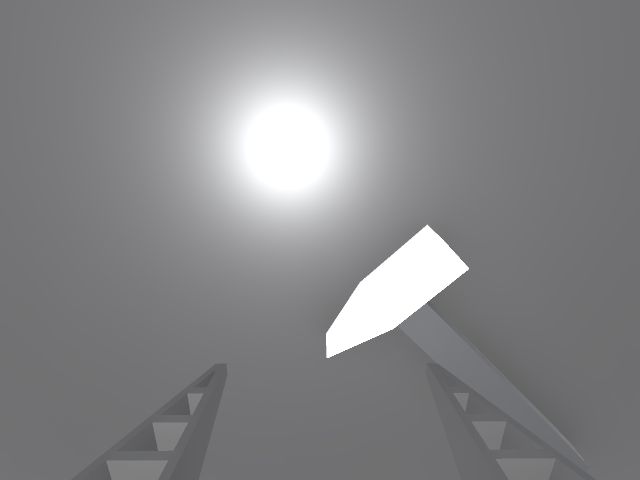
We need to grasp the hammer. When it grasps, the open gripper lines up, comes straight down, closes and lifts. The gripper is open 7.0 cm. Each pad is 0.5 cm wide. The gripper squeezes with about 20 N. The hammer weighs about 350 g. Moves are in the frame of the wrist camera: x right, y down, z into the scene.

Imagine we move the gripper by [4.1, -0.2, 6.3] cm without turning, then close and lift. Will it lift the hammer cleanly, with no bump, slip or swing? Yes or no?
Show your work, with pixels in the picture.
Open fingertips: [336, 320] and [467, 320]
Their height above the table: 2.7 cm
Way in: clear.
Between the pads: nothing. They close 0.4 cm short of it.
Answer: No
